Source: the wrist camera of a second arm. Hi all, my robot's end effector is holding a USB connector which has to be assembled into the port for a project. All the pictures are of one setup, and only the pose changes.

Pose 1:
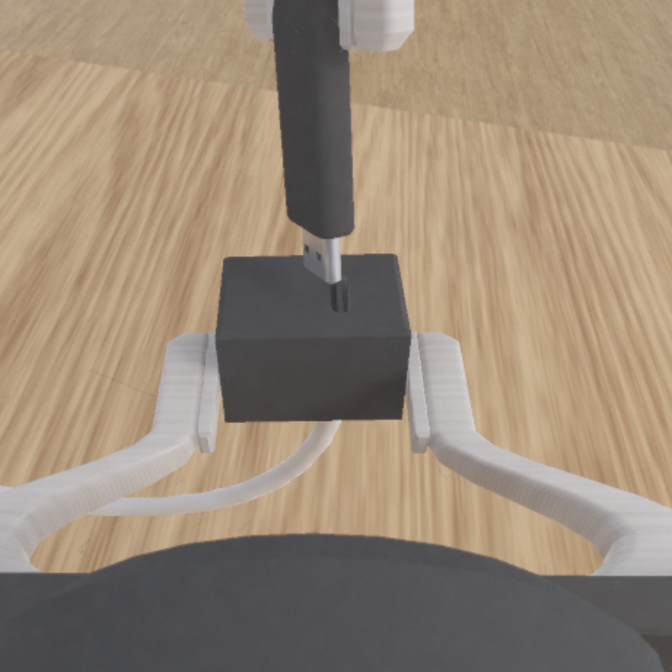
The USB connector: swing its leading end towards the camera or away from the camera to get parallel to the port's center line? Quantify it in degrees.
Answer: 14.2 degrees away
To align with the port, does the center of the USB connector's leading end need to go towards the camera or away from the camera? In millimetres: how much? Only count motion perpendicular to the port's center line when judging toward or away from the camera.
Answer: 0.2 mm away
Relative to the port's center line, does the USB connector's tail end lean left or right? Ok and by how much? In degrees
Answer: 3.5 degrees left
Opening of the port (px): [340, 293]
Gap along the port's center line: 3.6 mm

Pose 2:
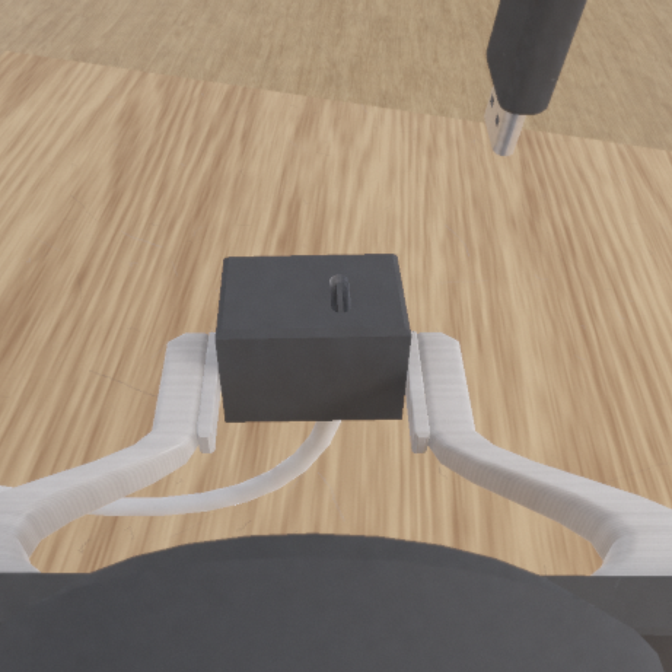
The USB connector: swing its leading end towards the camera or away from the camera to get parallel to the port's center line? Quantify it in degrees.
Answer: 9.4 degrees towards
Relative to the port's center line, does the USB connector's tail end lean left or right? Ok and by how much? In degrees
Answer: 5.4 degrees right
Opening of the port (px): [340, 293]
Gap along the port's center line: 24.2 mm

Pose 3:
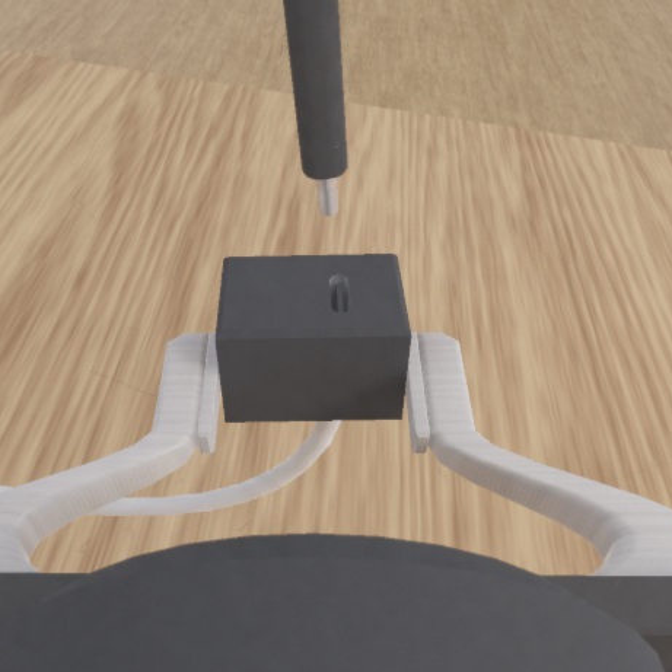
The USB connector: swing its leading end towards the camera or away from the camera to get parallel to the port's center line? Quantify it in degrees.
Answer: 6.4 degrees towards
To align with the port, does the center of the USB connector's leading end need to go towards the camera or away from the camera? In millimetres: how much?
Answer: 0.2 mm away
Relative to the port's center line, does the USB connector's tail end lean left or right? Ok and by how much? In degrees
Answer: 4.4 degrees left
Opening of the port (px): [340, 293]
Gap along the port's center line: 15.7 mm

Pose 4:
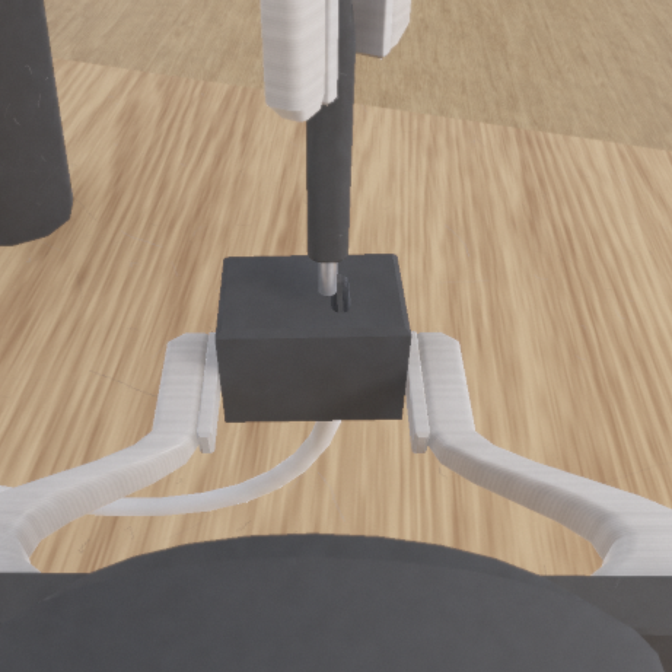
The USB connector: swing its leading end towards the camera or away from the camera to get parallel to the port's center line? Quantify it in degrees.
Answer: 0.0 degrees
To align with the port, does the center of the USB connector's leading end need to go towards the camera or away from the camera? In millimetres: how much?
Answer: 0.5 mm towards
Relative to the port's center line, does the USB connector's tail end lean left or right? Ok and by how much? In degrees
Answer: 0.0 degrees
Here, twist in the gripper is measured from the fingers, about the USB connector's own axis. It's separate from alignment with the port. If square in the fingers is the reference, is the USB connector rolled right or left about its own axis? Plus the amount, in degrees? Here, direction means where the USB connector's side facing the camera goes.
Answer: 26.3 degrees right
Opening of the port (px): [340, 293]
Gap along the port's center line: 2.2 mm
